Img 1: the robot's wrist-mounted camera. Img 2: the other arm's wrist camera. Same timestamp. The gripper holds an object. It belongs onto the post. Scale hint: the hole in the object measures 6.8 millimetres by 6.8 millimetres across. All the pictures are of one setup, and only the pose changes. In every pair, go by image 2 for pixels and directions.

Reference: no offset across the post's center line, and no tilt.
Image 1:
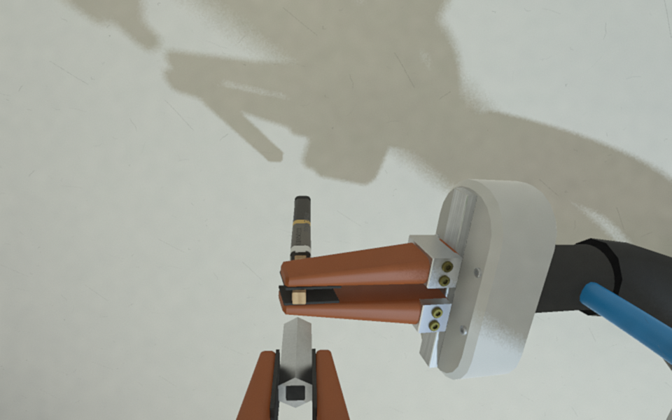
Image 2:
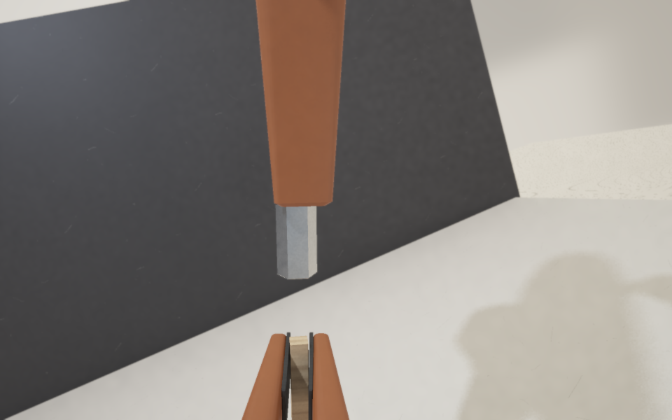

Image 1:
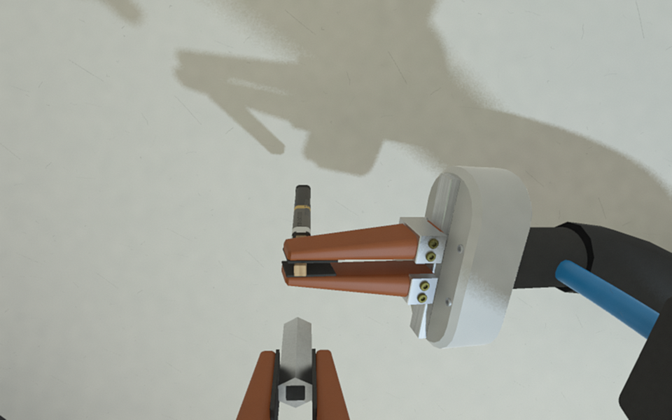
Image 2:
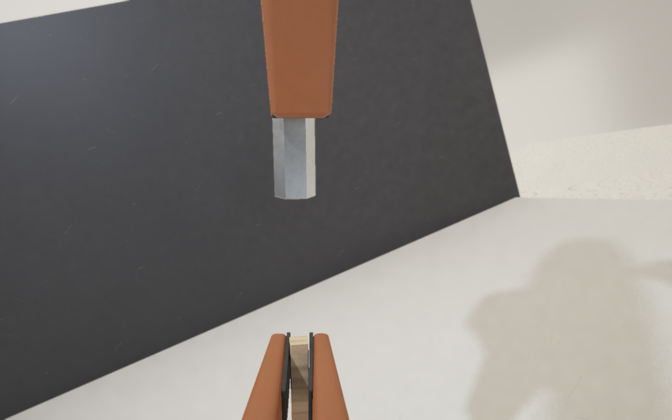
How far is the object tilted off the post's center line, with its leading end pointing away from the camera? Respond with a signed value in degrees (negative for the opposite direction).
0

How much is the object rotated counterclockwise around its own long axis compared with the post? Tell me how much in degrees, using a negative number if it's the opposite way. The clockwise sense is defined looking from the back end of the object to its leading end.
0

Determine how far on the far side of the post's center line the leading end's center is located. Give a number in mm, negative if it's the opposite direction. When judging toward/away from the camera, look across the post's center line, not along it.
0.0

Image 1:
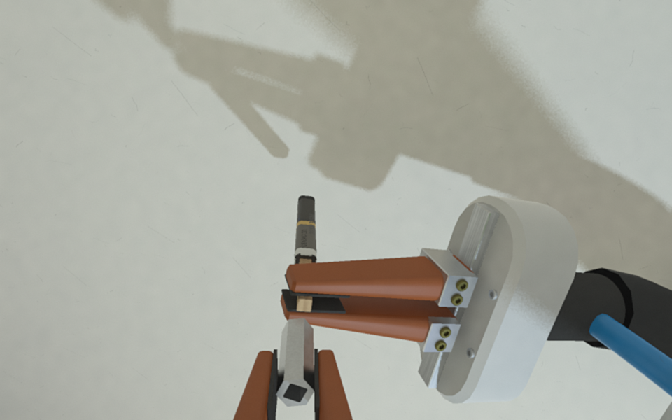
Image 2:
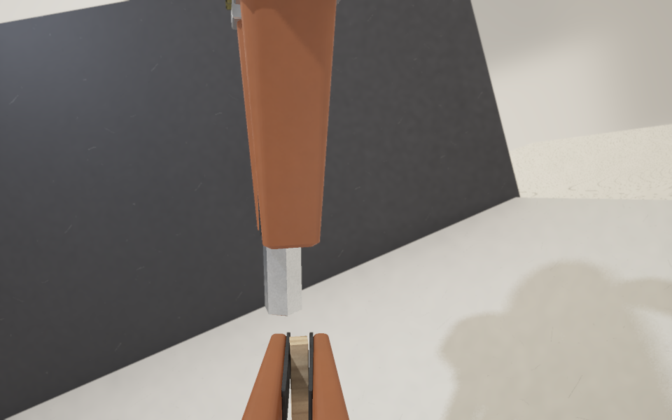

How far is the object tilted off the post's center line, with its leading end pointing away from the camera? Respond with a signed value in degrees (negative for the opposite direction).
0

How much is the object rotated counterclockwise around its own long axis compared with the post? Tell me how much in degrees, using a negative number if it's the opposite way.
-19

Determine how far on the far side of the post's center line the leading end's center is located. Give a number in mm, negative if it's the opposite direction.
2.1

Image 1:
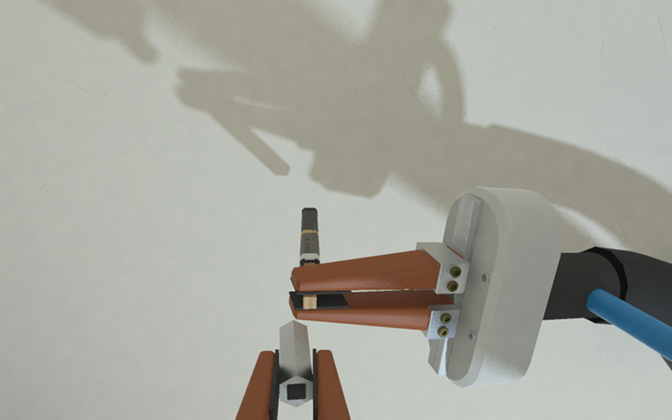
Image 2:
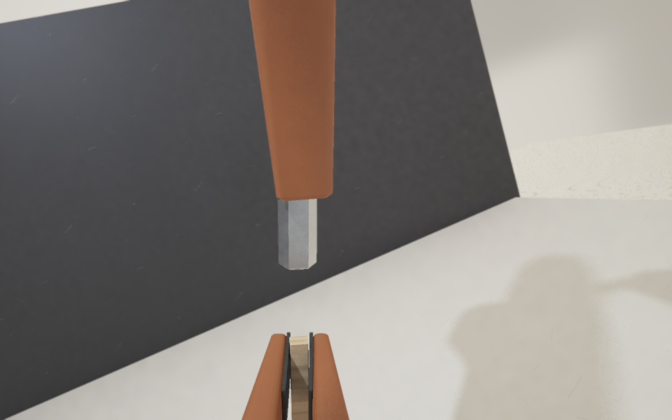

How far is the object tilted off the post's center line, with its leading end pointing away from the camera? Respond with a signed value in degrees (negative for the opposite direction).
4

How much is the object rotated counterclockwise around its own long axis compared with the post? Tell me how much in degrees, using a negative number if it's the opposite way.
0

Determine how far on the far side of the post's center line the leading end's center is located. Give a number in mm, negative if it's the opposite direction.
7.1

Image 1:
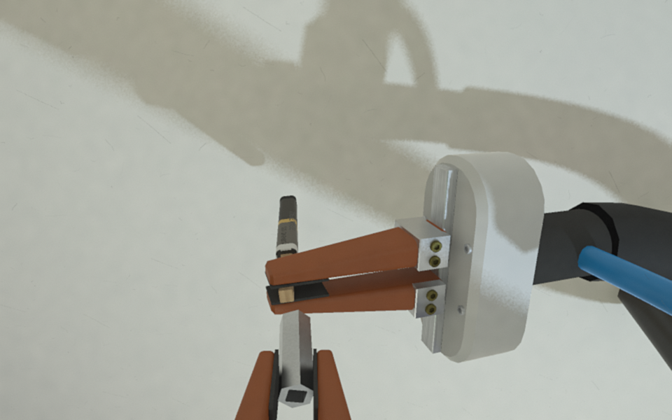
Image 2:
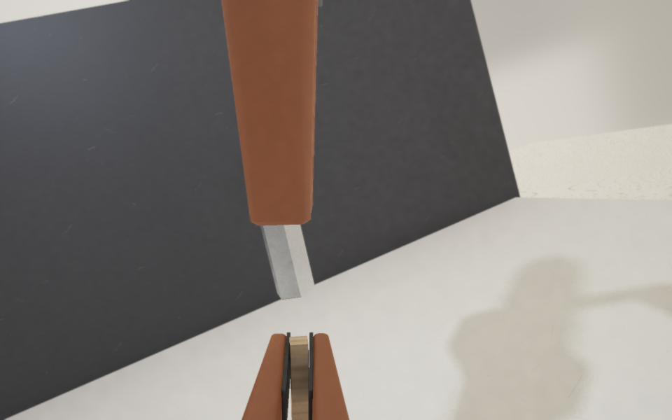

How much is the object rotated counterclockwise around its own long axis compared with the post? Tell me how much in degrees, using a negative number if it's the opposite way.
-19

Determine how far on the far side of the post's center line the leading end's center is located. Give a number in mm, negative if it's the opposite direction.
-3.8

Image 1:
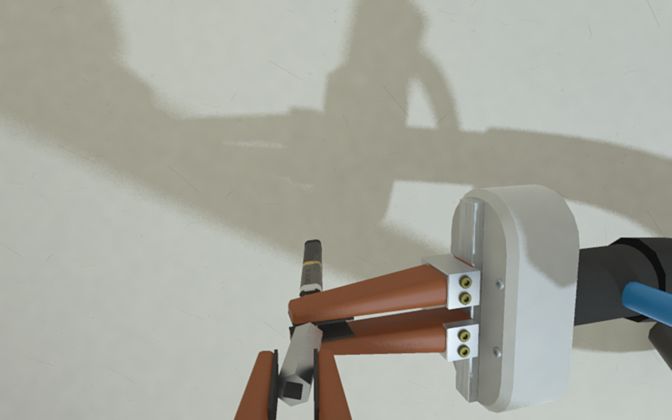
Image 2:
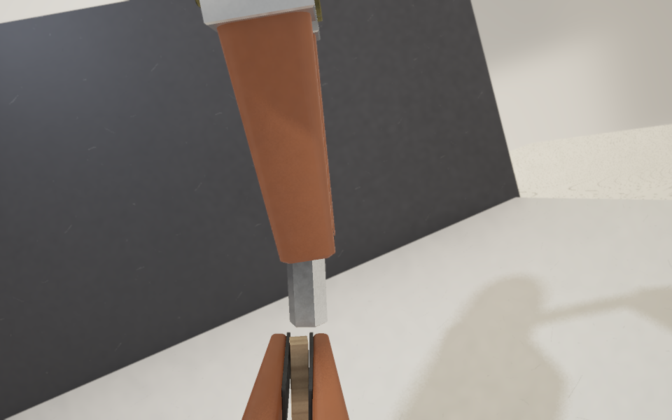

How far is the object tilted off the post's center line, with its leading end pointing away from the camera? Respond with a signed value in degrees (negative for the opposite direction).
-8

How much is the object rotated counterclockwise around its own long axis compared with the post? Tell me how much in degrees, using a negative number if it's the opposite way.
-15

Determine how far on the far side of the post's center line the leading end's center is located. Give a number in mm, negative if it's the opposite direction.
0.1
